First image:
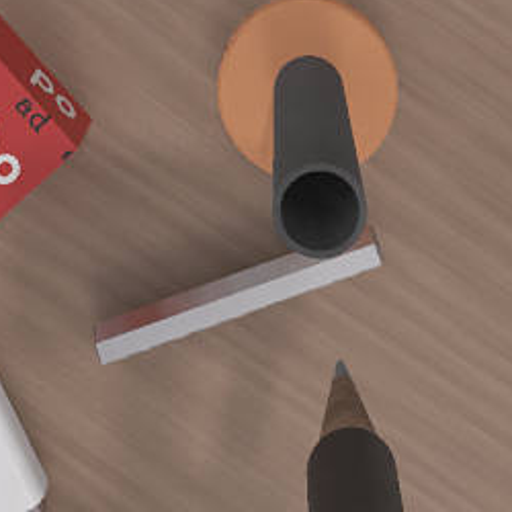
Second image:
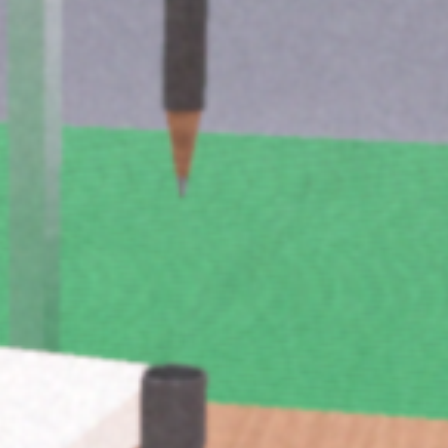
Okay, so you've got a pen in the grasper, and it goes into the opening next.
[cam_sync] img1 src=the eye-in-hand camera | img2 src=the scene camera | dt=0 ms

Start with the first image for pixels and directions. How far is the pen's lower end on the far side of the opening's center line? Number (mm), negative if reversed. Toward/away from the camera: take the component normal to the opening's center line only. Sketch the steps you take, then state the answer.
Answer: The first image: leading end at (340, 363), opening at (319, 210)
The second image: leading end at (181, 197), opening at (173, 373)
Let g be the gap along the axis, d the offset away from the first image's camera, and s the offset to the right in the first image
s ≈ 0.8 mm
In the first image it looks 17.7 mm out along the axis: 0.4 g + 0.92 d = 17.7
In the second image it looks 39.5 mm out along the axis: 0.95 g + 0.15 d + 0.26 s = 39.5
Solving: g = 41.1 mm, d = 1.3 mm
Final answer: 1.3
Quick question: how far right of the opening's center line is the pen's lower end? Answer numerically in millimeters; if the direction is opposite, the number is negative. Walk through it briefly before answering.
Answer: Leading end at (340, 363), opening at (319, 210)
Gap along the axis ≈ 41.0 mm
Pushed straight in, it lands at (325, 219)
Its miss has a component of 4.6 px right
Scale that way ≈ 6.06 px/mm
Offset = 4.6 / 6.06 = 0.8 mm
Final answer: 0.8
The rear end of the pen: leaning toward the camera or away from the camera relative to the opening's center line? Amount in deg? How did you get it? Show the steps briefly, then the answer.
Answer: Leading end at (340, 363)
20 mm back along its center line: (351, 470)
If it were straight, that would be at (351, 470)
The difference has a component of 0.0 px away from the camera
At about 9.37 px/mm, that's 0.0 / 9.37 = 0.0 mm
Its rear end leans asin(0.0 / 20) = 0° that way
Final answer: 0 degrees
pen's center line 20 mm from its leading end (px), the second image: (183, 109)
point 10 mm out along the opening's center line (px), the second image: (174, 331)
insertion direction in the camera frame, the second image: [0.01, 0.93, 0.37]
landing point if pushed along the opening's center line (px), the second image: (178, 371)
